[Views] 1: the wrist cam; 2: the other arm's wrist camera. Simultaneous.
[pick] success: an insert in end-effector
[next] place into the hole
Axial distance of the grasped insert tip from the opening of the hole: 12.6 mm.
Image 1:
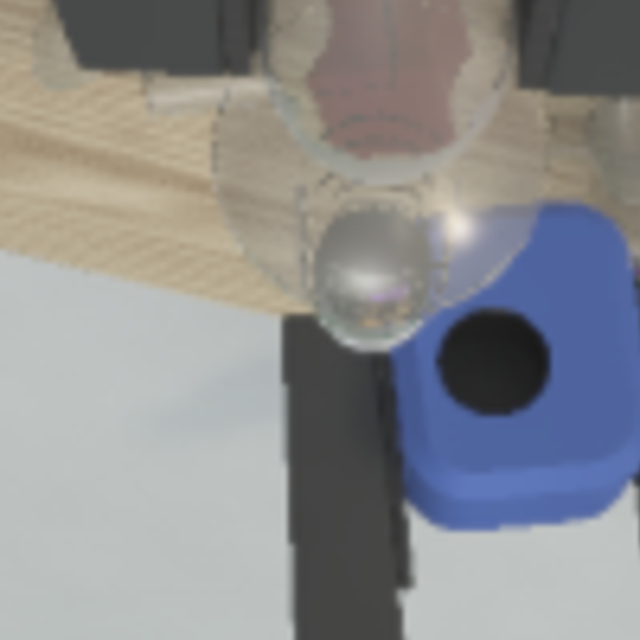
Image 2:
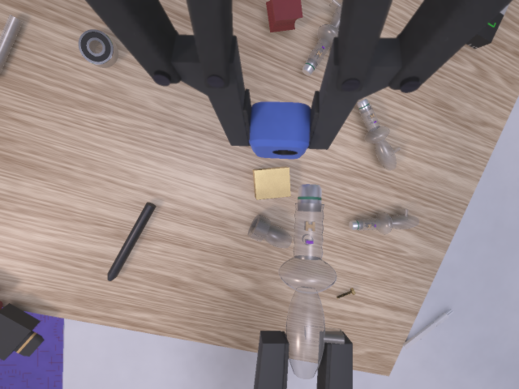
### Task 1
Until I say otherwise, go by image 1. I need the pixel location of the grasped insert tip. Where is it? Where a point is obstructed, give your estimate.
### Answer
(371, 300)
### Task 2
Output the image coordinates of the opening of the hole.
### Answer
(493, 361)
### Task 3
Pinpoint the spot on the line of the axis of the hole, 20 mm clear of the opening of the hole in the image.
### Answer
(512, 290)
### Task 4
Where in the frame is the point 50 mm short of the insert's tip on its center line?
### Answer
(384, 74)
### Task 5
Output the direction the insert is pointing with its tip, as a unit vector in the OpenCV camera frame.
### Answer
[0.04, 0.21, 0.98]
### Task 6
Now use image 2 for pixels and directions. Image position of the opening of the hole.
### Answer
(284, 152)
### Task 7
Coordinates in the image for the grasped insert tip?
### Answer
(310, 185)
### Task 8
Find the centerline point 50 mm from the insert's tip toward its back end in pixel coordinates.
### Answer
(305, 310)
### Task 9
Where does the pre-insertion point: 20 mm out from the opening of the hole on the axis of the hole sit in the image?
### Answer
(282, 201)
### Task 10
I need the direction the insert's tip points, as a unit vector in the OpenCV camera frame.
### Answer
[0.05, -0.99, 0.09]
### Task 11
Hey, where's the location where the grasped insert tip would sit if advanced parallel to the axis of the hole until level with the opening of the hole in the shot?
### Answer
(311, 155)
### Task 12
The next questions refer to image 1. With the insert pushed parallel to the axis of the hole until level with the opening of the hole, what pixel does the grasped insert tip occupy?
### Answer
(369, 344)
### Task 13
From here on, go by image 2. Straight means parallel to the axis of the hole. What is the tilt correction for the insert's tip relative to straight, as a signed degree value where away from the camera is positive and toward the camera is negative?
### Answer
-2.5°
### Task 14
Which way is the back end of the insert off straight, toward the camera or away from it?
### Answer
Toward the camera, by 2.5°.
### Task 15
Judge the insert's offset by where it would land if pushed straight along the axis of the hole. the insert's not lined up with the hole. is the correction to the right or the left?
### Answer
to the left
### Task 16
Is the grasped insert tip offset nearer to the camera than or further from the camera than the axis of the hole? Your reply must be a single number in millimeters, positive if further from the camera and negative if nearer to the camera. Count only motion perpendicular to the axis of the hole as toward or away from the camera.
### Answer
3.7
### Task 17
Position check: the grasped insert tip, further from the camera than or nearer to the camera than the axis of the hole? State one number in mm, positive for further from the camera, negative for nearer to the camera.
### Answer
3.7
